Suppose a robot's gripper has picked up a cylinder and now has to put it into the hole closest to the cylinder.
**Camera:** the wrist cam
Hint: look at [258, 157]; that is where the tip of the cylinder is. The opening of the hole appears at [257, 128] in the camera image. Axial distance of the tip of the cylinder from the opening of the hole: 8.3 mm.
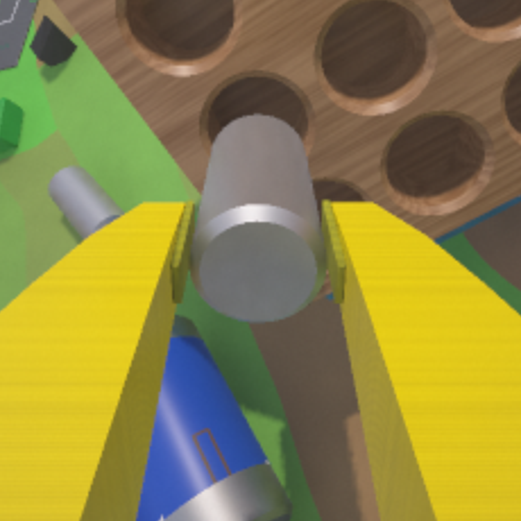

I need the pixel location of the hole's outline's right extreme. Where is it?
[308, 128]

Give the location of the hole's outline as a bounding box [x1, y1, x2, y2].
[206, 78, 308, 174]

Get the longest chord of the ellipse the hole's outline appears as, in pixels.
102

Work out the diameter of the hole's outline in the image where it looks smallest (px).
96

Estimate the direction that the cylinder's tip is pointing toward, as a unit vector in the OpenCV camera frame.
[0.00, -0.39, 0.92]

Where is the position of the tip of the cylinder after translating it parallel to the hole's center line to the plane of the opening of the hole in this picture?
[258, 145]

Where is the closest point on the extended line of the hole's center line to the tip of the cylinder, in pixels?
[257, 139]

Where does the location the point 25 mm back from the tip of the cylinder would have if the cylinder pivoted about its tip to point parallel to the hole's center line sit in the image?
[258, 202]

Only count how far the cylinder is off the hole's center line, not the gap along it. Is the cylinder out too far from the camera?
Yes

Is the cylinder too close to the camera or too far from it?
Too far

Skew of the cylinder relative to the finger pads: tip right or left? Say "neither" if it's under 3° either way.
neither

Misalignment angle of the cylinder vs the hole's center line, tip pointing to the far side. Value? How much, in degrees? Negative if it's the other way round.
0

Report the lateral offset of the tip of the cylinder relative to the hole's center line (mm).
5
